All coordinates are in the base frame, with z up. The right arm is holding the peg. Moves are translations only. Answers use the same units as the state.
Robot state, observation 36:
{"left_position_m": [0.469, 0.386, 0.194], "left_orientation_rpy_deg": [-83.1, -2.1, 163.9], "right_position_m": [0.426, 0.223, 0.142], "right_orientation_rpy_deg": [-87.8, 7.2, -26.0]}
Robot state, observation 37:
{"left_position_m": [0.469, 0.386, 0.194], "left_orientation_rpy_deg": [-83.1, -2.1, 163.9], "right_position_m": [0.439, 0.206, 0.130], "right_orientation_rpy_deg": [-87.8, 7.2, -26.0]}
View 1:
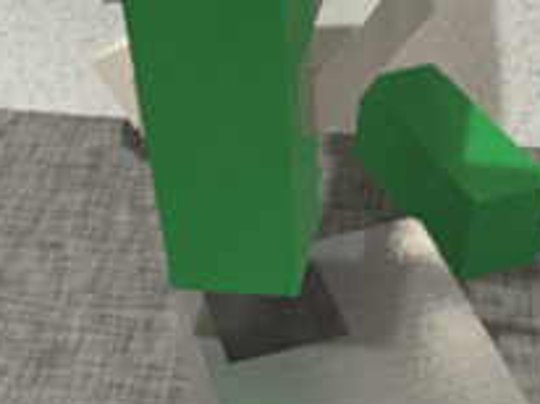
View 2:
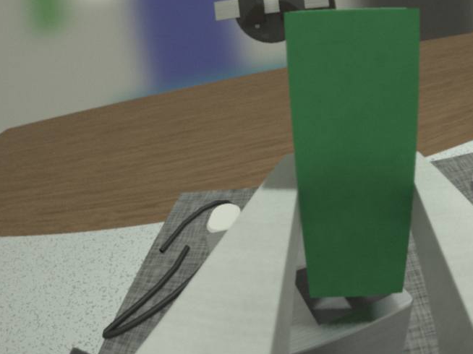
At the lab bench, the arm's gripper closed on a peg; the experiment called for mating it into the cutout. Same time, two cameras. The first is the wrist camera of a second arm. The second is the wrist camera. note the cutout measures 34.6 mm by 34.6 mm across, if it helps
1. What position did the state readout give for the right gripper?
[0.439, 0.206, 0.130]
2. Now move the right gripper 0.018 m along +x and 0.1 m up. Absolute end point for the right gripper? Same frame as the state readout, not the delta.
[0.457, 0.206, 0.230]
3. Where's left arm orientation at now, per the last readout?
[-83.1, -2.1, 163.9]
